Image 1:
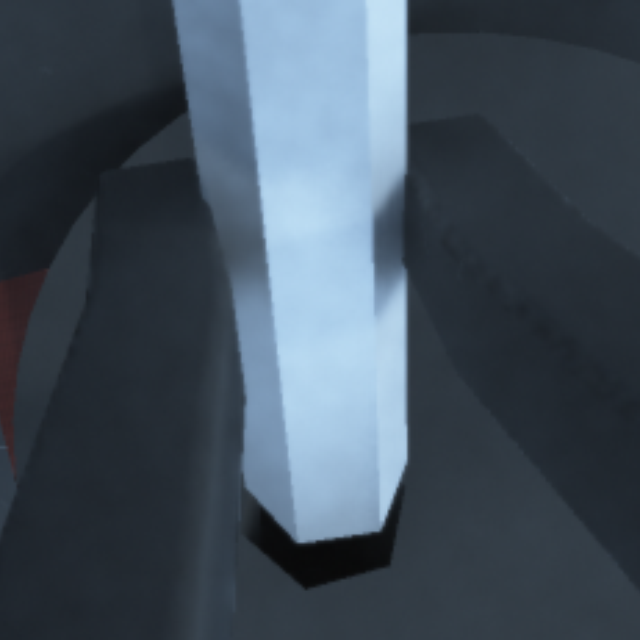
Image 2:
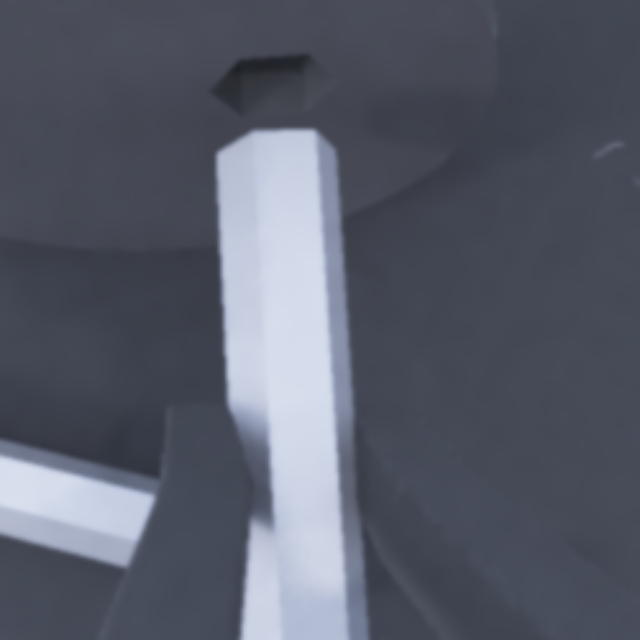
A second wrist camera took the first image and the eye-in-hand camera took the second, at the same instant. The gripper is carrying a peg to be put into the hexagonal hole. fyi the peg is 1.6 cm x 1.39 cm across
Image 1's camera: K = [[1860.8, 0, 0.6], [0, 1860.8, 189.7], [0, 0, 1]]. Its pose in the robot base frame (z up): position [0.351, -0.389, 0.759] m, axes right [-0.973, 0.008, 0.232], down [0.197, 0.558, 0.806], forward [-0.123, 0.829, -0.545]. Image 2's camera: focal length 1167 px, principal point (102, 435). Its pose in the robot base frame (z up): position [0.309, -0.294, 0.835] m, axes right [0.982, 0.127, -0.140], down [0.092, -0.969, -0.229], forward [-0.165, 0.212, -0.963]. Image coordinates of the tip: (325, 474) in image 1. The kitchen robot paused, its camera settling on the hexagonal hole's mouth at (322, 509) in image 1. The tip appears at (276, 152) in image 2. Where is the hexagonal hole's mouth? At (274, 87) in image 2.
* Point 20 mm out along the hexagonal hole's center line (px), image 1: (325, 427)
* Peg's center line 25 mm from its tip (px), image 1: (315, 341)
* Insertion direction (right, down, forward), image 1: [0.13, 0.53, 0.84]
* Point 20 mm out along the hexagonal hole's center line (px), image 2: (279, 222)
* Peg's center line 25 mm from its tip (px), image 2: (286, 332)
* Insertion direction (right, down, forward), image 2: [0.00, -0.97, 0.23]
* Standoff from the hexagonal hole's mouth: 9.9 mm
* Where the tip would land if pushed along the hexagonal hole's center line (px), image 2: (273, 85)
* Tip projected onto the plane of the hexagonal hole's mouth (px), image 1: (324, 512)
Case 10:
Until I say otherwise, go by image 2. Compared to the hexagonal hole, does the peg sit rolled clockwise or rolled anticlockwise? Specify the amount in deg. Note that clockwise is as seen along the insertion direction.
8° clockwise
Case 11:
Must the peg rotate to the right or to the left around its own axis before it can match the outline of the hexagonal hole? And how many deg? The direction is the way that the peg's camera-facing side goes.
8° left
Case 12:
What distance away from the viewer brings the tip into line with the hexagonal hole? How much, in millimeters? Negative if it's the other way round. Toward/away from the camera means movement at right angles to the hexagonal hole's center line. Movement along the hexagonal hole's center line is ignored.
0.4
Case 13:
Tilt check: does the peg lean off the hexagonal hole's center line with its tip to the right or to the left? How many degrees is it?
1° left
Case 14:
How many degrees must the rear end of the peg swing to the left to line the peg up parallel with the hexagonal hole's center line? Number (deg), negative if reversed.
1
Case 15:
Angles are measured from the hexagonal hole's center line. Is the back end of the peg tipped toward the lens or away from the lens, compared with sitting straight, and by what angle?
Away from the lens, 5°
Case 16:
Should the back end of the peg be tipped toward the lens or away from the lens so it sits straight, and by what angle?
Toward the lens, 5°
